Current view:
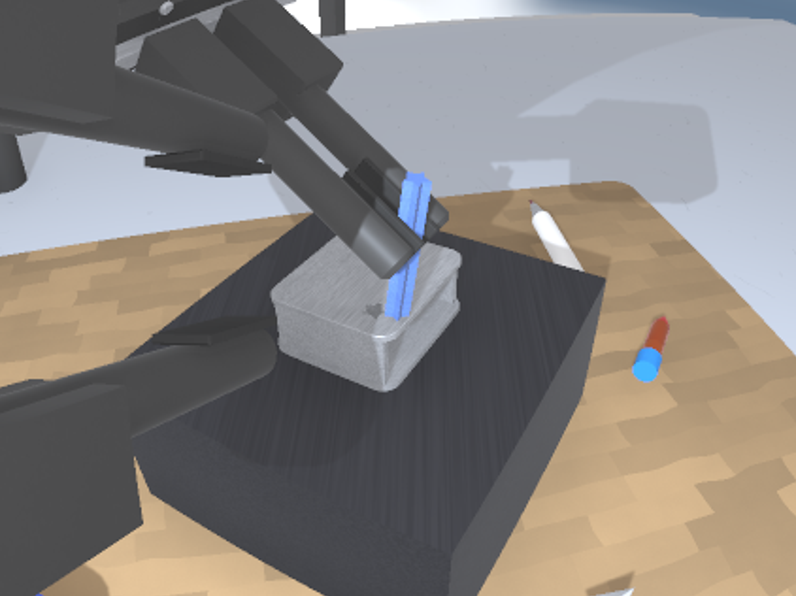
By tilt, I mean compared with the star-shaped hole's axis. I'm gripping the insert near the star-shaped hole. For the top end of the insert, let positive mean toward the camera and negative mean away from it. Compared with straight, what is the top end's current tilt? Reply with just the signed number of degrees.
7
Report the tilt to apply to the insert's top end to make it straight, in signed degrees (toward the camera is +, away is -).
-7°
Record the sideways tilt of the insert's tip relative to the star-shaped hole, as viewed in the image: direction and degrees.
Left, 7°
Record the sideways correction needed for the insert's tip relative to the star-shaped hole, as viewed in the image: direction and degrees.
Right, 7°
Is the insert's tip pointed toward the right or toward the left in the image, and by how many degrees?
Toward the left, 7°
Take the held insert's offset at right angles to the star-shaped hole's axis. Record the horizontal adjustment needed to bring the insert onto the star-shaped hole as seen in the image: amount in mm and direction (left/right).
8.0 mm left
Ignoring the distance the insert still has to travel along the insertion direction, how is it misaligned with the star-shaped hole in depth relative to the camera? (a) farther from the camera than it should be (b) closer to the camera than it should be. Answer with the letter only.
b
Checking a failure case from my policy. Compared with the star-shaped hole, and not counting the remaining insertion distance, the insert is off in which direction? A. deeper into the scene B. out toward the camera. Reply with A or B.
B
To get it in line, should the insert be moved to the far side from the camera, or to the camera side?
To the far side from the camera, 4.7 mm.
